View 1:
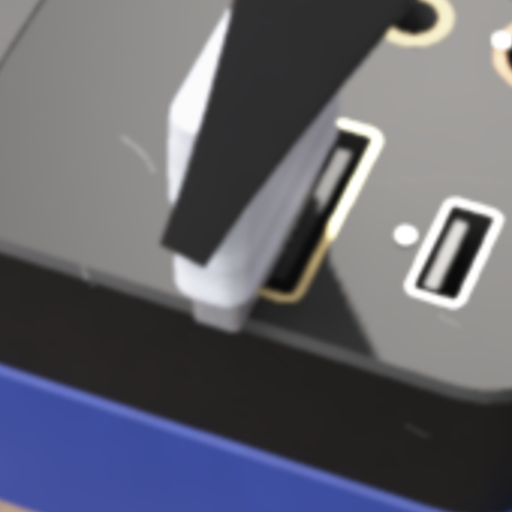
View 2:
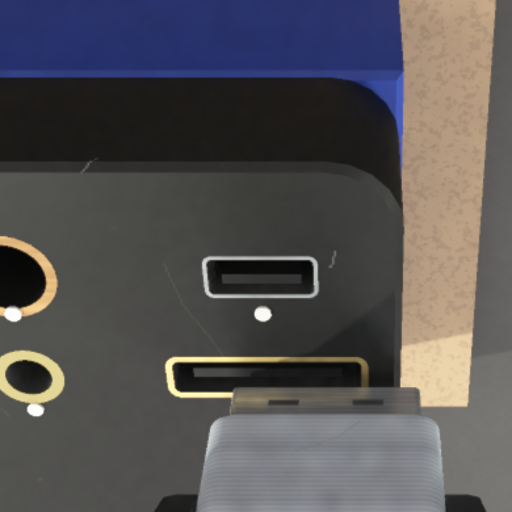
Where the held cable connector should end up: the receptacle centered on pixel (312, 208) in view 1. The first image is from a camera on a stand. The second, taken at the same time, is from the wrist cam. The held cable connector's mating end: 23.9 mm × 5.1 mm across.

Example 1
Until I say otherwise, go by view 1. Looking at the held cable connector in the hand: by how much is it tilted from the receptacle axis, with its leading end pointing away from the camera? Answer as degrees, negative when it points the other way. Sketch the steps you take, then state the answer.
If it were straight, the held cable connector would be seen about 40° from end-on
It's seen about 40° from end-on
Its rear end leans 40 - 40 = 0°
Answer: 0
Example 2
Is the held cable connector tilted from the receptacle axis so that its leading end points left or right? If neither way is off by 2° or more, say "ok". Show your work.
Leading end at (260, 243)
10 mm back along its center line: (258, 180)
If it were straight, that would be at (258, 180)
The difference has a component of 0.1 px right
At about 9.85 px/mm, that's 0.1 / 9.85 = 0.0 mm
Its rear end leans asin(0.0 / 10) = 0° that way
Answer: ok
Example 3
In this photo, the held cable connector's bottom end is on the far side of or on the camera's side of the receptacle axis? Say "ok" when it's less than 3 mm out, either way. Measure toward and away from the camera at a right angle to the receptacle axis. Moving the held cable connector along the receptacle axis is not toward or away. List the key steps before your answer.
View 1: leading end at (260, 243), receptacle at (312, 208)
View 2: leading end at (326, 400), receptacle at (267, 377)
Let g be the gap along the axis, d the offset away from view 1's camera, and s the offset to the right in view 1
s ≈ -5.5 mm
In view 1 it looks -3.7 mm out along the axis: 0.65 g + 0.76 d + 0.01 s = -3.7
In view 2 it looks 7.9 mm across the axis (right is positive): -0.86 d - 0.51 s = 7.9
Solving: g = 1.3 mm, d = -5.9 mm
Answer: camera's side
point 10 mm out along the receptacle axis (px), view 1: (312, 145)
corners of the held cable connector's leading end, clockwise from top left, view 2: (232, 385), (420, 385), (419, 414), (235, 414)
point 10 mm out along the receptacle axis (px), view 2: (260, 435)
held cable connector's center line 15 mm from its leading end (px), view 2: (322, 493)
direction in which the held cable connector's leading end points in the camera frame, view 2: [0.00, -0.52, 0.86]
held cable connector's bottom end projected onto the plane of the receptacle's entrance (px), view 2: (327, 393)
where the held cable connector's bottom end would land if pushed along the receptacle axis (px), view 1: (260, 251)
